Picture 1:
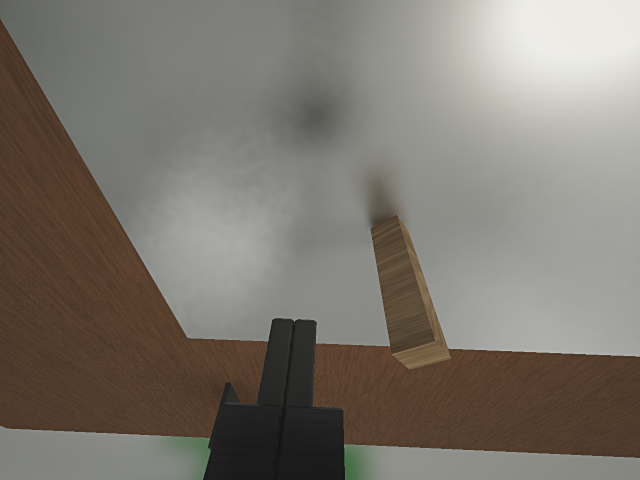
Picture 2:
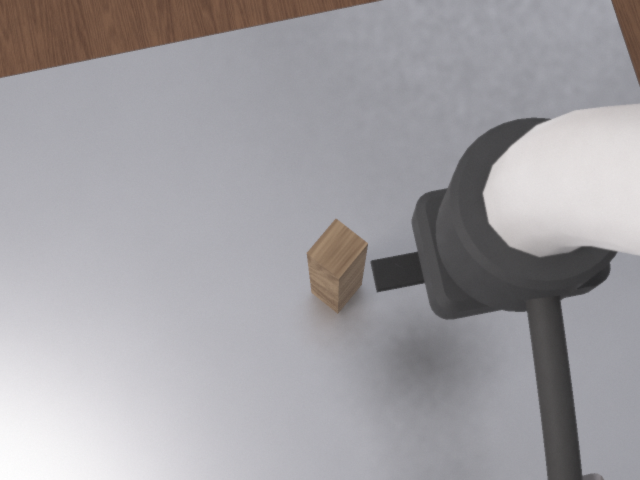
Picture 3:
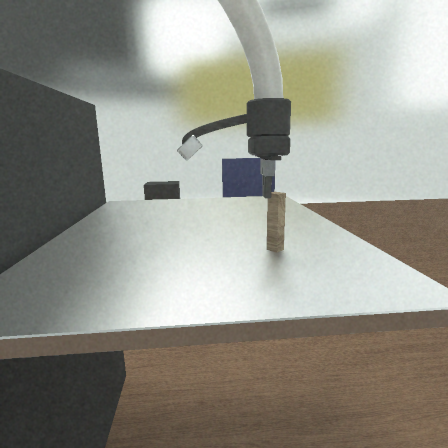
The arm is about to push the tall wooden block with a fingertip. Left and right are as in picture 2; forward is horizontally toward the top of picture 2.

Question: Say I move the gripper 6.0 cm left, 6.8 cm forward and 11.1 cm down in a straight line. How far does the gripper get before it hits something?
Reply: About 9.0 cm
